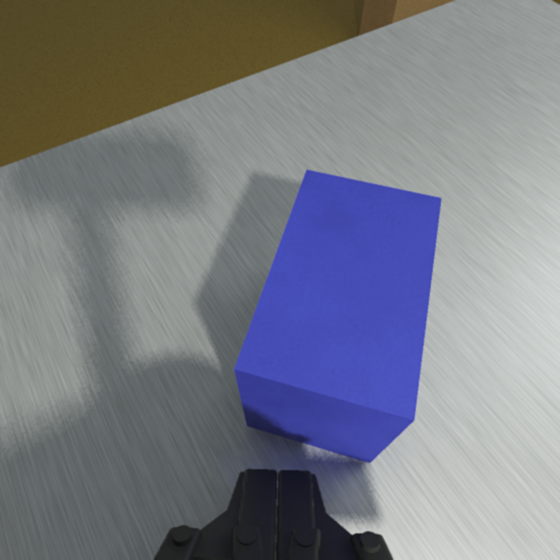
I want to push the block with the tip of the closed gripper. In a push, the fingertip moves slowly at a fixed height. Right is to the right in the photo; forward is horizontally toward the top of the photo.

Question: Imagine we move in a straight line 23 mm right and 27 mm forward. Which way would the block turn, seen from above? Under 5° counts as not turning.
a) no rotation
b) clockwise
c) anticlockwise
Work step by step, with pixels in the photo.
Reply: The push goes from (277, 493) to (347, 403).
In the photo, it goes mostly up.
The center of mass is at (338, 318). Projected to the push's height, it's at (337, 323).
The push's line passes right of the center of mass.
Pushing up, right of the center of mass, turns it counterclockwise.
Answer: c
